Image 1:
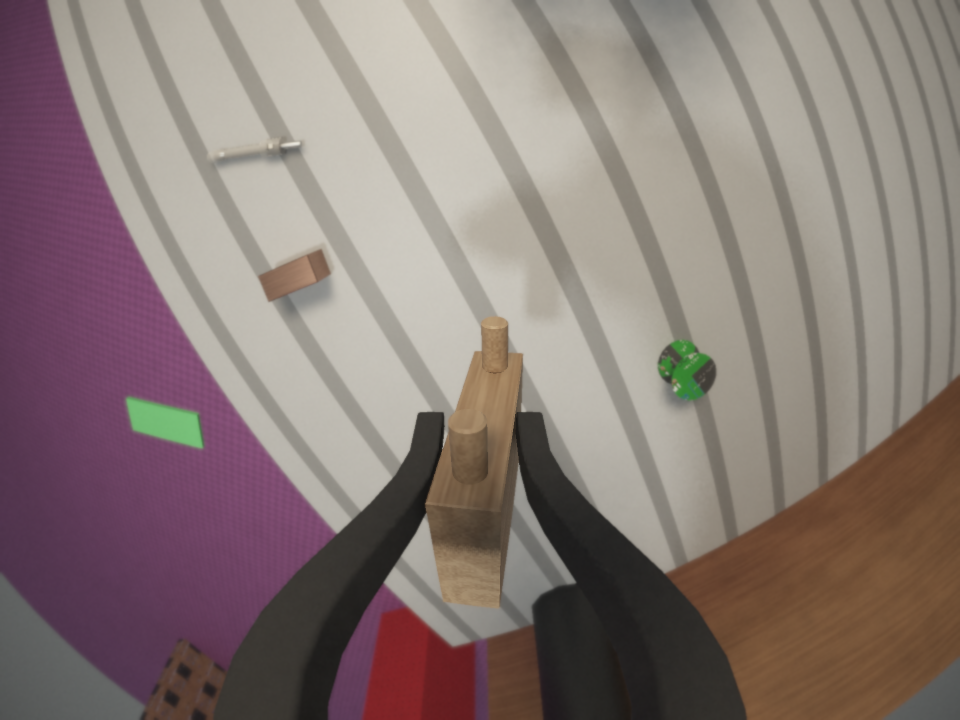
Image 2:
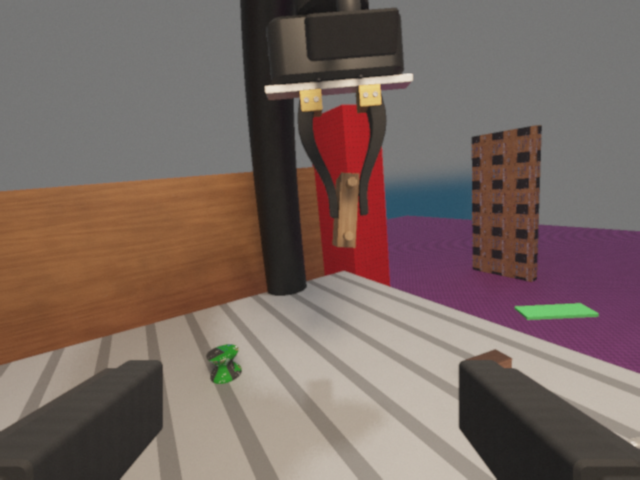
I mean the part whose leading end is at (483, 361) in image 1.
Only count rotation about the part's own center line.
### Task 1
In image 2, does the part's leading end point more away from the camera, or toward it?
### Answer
Toward

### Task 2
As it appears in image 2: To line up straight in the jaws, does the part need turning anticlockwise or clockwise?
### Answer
Anticlockwise

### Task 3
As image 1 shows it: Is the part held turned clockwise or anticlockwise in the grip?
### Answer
Clockwise

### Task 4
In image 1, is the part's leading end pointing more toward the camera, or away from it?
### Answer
Toward

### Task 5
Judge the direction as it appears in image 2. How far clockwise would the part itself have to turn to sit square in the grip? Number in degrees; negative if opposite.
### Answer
-9
